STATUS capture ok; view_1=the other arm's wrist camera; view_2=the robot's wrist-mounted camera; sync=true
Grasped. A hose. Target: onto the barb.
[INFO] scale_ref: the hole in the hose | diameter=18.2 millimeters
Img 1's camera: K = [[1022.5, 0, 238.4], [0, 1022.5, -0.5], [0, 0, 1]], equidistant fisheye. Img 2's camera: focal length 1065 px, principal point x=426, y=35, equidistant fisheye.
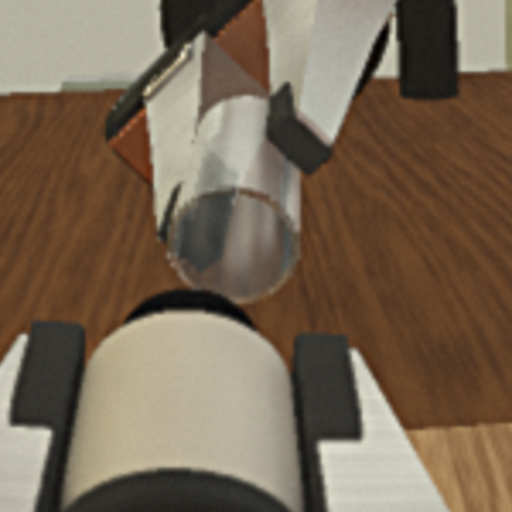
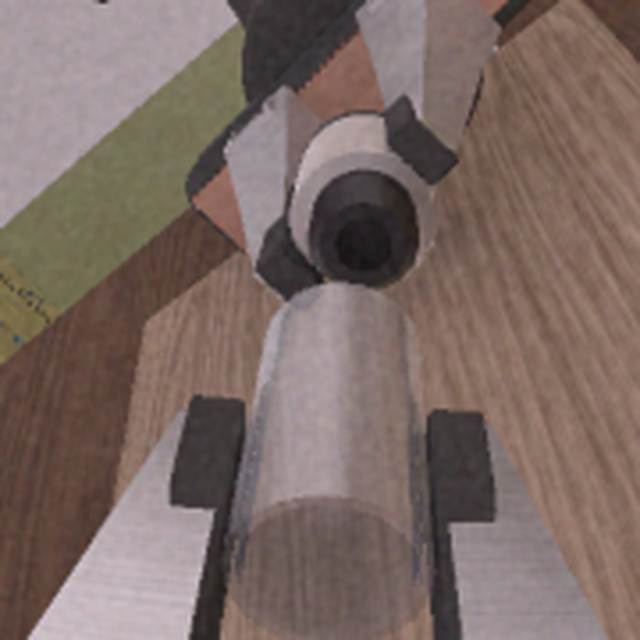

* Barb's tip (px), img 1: x=189, y=331
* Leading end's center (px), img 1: x=232, y=247
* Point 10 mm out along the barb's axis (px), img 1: x=191, y=291
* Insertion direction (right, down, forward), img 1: [0.02, 0.28, -0.96]
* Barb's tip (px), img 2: x=363, y=245
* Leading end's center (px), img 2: x=342, y=350
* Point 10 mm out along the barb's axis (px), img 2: x=363, y=267
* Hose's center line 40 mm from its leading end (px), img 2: x=329, y=545
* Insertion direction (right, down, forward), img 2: [-0.05, -0.13, 0.99]
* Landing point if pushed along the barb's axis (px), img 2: x=346, y=280
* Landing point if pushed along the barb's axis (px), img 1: x=235, y=346
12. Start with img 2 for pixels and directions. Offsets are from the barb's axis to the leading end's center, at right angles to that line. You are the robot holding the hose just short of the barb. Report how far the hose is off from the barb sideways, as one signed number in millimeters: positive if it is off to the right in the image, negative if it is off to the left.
-2.5 mm
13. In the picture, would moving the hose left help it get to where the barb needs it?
No
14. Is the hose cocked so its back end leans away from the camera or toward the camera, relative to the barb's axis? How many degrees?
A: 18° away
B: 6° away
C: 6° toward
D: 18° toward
B
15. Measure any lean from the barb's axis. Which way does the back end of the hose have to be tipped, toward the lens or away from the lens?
Toward the lens
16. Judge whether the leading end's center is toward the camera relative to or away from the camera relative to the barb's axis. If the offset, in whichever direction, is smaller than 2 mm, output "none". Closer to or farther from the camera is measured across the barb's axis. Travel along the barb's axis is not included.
Away
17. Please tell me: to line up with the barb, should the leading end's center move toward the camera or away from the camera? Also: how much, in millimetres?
Toward, 5.9 mm
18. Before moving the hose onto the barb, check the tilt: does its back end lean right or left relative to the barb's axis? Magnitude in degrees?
0°
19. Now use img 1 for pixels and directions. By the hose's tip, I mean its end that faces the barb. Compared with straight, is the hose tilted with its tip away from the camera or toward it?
It's tilted with its tip toward the camera.
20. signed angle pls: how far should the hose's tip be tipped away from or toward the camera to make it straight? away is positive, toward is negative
+4°
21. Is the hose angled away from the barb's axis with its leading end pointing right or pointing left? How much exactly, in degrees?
Left, 4°
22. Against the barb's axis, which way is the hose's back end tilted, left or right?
Right
